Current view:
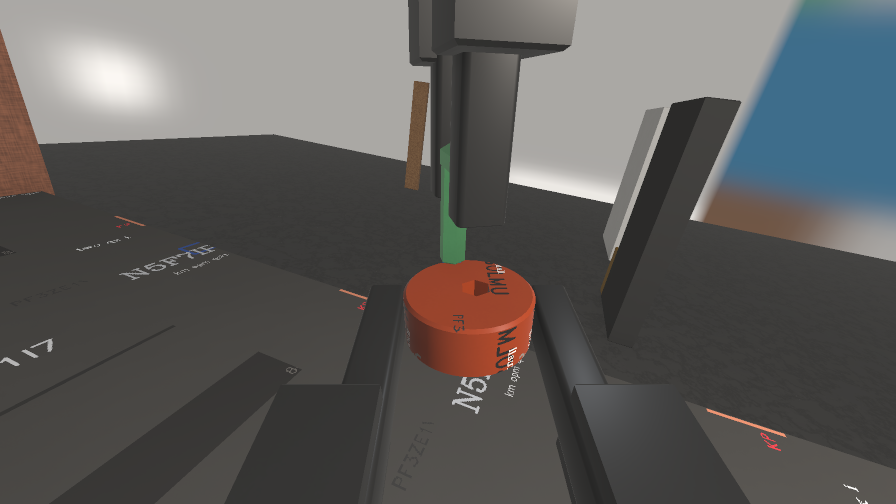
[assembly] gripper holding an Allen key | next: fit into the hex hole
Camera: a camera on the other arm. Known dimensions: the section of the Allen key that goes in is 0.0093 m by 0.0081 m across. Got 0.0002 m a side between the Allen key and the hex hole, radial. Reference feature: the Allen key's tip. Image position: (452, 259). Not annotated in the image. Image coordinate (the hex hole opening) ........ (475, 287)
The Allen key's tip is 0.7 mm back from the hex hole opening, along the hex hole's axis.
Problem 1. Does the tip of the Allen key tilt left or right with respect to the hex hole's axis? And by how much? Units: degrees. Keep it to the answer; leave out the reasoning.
1 degree left
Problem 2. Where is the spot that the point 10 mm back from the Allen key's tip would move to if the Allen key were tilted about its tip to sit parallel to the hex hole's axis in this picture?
(452, 234)
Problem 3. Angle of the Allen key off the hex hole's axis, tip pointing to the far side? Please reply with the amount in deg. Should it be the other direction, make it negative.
-1
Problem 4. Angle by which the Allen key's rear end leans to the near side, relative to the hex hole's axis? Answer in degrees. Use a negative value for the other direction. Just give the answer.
-1
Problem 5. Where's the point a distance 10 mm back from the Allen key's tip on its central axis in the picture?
(453, 233)
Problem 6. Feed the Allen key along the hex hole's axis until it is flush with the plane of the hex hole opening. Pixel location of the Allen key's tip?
(452, 261)
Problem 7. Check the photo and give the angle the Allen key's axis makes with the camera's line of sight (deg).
64
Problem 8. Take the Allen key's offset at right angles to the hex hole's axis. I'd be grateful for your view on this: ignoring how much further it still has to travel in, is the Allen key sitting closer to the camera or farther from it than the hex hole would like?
farther
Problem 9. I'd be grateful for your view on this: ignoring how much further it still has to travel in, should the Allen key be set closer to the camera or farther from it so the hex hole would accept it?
closer
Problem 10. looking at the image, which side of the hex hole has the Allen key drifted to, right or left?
left
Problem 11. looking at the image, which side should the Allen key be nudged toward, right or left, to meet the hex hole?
right
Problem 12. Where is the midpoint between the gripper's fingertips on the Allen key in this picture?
(462, 204)
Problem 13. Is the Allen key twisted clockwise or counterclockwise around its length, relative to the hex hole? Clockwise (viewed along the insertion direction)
Counterclockwise
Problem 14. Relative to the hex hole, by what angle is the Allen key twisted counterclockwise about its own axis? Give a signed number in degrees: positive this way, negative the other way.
13
